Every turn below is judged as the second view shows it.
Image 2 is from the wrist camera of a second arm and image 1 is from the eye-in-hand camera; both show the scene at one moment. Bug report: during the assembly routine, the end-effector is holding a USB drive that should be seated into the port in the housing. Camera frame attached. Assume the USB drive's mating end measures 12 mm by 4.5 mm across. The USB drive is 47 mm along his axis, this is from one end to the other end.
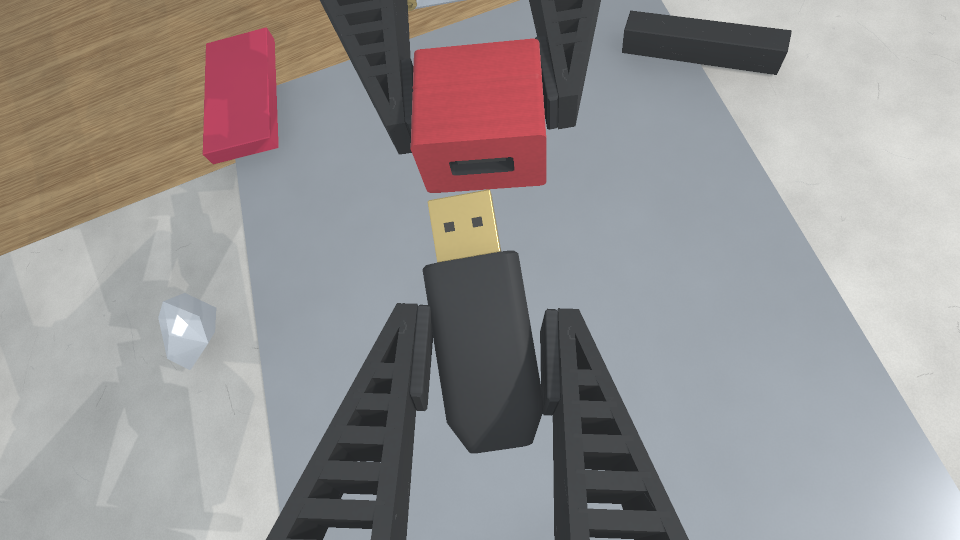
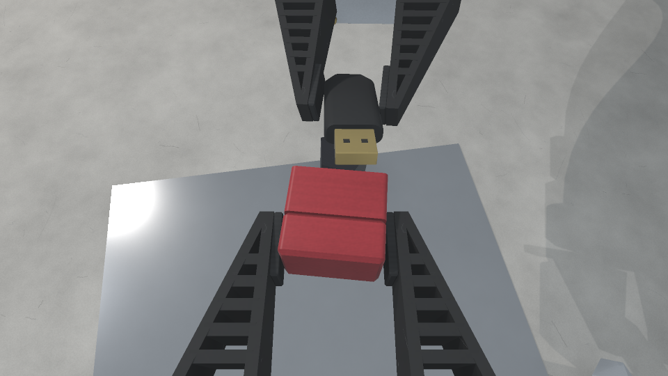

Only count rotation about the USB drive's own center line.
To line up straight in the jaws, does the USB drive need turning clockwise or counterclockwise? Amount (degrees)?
counterclockwise, 4°
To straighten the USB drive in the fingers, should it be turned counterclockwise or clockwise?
counterclockwise
